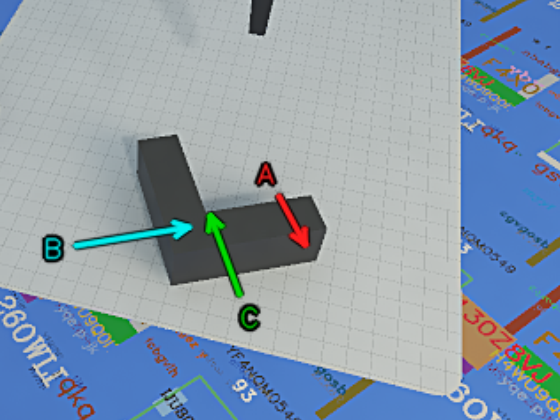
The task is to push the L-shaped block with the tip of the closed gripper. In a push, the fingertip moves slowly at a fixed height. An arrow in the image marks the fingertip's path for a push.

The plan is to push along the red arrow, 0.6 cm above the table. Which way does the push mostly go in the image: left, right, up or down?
down

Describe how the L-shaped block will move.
It slides, and turns clockwise by about 20° (seen from above).
